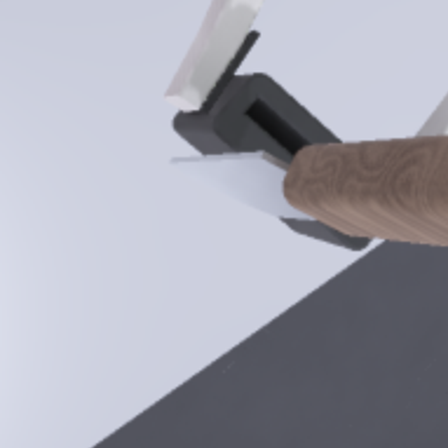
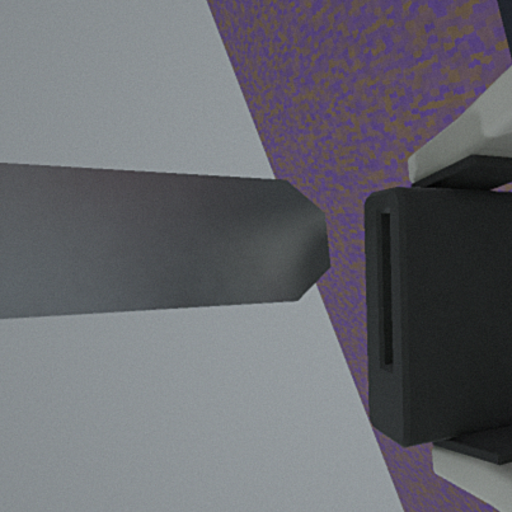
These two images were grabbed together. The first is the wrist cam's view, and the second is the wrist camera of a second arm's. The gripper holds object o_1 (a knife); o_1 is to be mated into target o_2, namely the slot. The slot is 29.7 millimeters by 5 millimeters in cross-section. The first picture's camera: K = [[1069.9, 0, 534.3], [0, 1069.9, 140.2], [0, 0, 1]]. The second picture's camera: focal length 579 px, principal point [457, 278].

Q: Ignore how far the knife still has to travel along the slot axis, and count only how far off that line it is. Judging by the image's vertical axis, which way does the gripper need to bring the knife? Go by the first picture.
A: Up

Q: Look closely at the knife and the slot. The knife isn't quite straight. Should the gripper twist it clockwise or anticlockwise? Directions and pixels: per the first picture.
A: clockwise

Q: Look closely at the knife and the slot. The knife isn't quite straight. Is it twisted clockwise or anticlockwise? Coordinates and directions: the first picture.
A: anticlockwise

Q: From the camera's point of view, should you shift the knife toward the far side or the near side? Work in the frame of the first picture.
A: The far side

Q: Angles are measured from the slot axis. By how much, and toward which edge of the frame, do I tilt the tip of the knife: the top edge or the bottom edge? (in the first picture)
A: 3° toward the top edge

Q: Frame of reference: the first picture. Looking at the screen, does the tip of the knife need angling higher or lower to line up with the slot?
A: Higher

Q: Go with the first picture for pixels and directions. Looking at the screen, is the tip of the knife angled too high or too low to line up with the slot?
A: Too low
